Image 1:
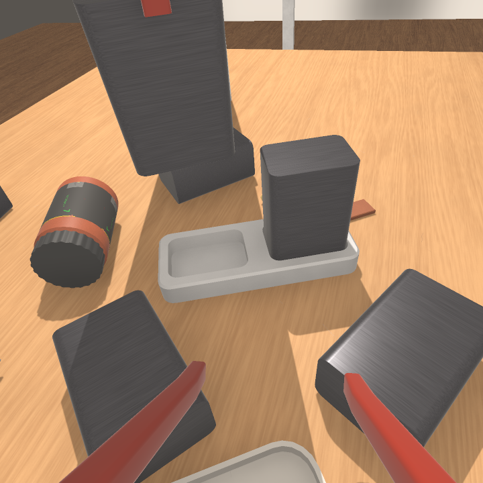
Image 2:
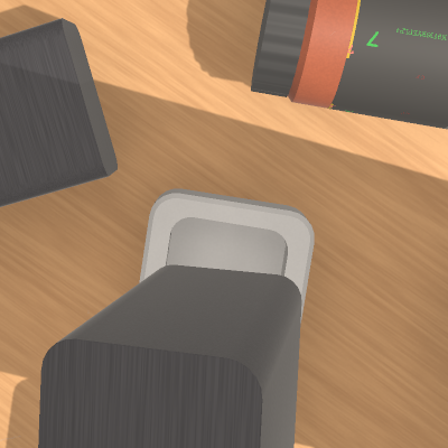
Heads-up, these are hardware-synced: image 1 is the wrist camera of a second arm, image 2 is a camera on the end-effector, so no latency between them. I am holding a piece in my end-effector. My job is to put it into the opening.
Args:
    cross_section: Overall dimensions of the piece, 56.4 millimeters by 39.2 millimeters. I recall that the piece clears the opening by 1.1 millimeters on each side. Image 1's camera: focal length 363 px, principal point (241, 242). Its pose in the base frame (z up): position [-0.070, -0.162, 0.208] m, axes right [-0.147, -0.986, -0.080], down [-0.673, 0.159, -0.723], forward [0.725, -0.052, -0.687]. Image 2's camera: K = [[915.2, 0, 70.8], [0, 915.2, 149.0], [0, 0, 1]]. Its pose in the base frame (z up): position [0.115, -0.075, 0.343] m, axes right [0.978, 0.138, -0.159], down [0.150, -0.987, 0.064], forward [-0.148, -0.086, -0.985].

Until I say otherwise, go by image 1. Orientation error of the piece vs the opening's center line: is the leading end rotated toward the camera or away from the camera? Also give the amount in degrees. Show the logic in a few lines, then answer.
If it were straight, the piece would be seen about 63° from end-on
It's seen about 53° from end-on
Its rear end leans 63 - 53 = 10° toward the camera, so its leading end points away from the camera
Answer: away, 10 deg

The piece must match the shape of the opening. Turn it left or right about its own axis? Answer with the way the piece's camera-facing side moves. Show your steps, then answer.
Across its leading end, its midline runs from (134, 156) to (229, 136)
Matched to the opening, that would run from (134, 153) to (230, 139)
So it's rolled about 6° right
Answer: left

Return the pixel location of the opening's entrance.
(206, 252)

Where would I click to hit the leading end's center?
(182, 146)

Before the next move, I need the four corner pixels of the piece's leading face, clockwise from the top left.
(131, 136), (221, 117), (237, 156), (137, 178)

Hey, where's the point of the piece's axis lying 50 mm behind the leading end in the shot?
(163, 60)

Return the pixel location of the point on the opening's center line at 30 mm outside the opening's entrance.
(200, 221)

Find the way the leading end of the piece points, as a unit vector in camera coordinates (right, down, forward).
[0.05, 0.60, 0.80]

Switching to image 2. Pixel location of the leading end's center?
(220, 376)

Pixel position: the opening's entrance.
(219, 304)

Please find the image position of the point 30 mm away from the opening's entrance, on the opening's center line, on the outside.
(219, 325)

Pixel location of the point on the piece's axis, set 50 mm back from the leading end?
(180, 442)

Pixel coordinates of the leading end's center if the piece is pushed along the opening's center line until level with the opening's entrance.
(219, 300)

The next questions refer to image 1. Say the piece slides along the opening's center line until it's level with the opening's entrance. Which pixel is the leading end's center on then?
(204, 252)
